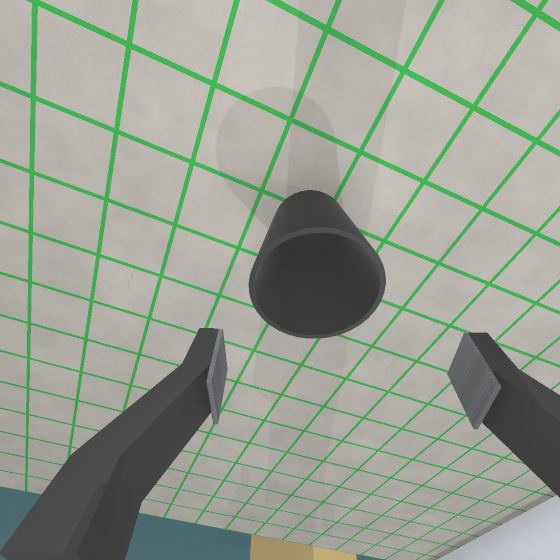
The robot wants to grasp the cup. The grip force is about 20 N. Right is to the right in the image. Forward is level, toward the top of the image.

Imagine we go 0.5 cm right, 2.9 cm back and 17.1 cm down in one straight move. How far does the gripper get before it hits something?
About 9.6 cm
